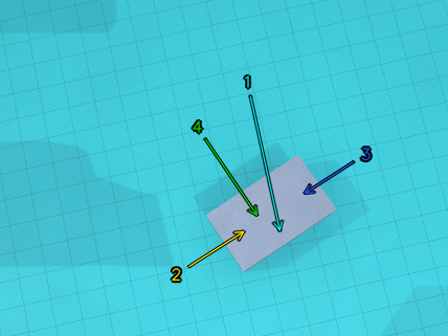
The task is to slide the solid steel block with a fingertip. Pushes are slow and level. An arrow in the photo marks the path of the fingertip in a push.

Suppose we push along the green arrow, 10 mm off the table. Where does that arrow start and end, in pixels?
From [205, 139] to [256, 215]

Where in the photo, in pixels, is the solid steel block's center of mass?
[270, 215]

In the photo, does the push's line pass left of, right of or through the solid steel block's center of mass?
Left of it

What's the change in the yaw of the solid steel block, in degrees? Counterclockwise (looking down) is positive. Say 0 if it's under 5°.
47
